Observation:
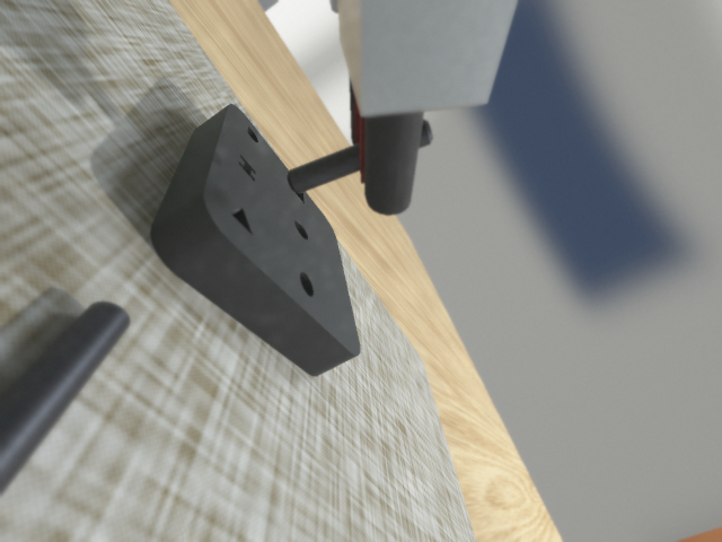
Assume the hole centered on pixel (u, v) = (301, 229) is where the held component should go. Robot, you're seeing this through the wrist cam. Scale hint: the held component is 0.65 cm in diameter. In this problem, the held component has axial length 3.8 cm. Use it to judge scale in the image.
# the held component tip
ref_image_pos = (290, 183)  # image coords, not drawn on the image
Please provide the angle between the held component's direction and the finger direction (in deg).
72°
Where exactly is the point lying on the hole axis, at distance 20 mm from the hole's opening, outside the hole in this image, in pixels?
(349, 200)
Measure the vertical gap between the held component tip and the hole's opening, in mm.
13.3 mm
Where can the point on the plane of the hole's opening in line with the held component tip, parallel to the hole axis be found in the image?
(250, 209)
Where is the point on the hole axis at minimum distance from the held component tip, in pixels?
(332, 210)
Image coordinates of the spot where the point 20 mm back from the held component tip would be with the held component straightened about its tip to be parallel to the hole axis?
(356, 141)
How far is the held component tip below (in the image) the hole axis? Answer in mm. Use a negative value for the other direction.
-13.1
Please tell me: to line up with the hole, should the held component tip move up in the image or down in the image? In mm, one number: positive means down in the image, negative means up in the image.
13.1
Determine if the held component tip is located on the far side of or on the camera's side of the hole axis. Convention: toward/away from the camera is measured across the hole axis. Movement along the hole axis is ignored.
camera's side
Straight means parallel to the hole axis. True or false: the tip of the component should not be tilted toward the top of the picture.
True
